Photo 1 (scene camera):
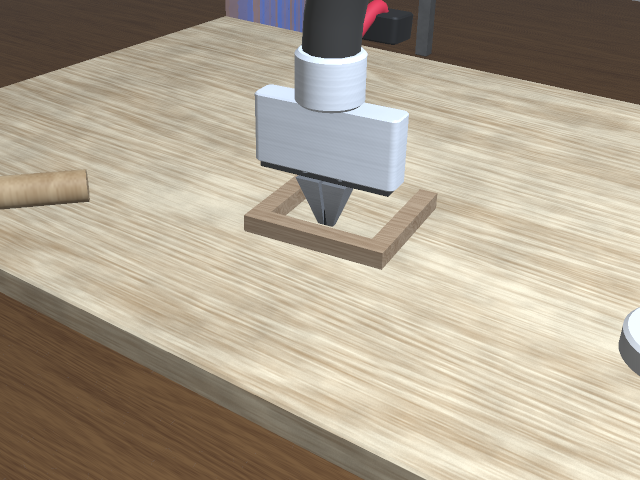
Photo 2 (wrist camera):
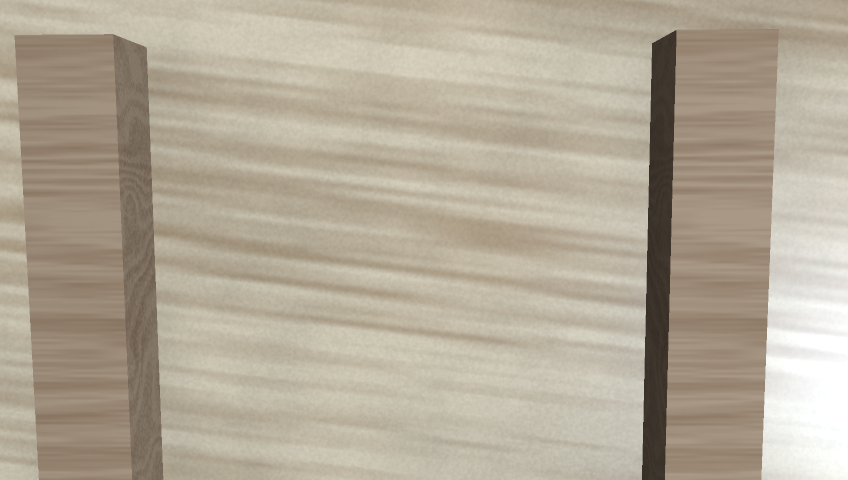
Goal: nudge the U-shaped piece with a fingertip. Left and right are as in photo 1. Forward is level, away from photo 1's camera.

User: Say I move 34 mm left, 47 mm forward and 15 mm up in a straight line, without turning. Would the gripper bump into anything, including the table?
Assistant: No.
